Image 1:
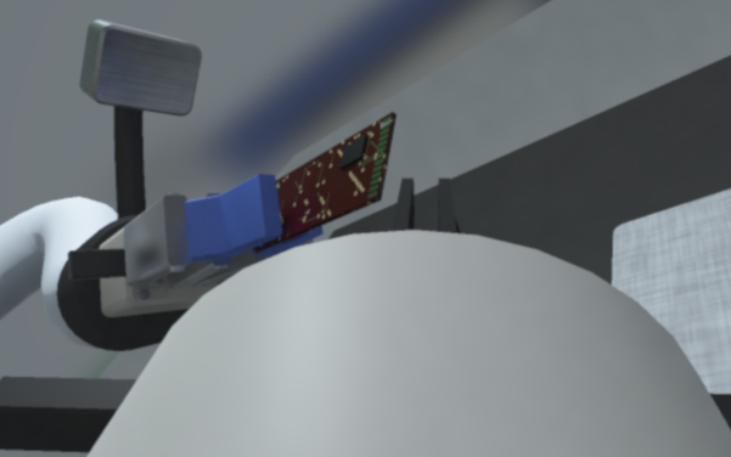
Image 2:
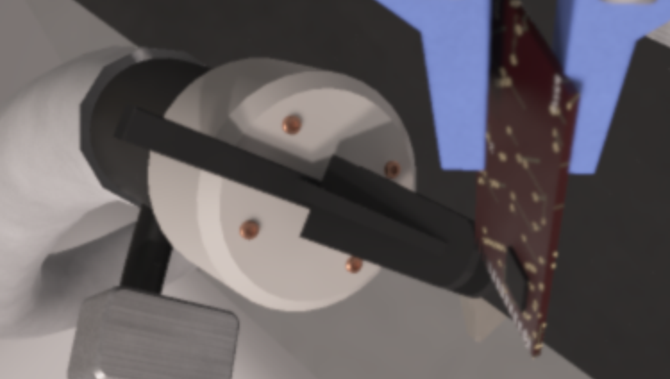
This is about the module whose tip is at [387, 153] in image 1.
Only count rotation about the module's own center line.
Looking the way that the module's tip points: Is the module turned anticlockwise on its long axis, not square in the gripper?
yes
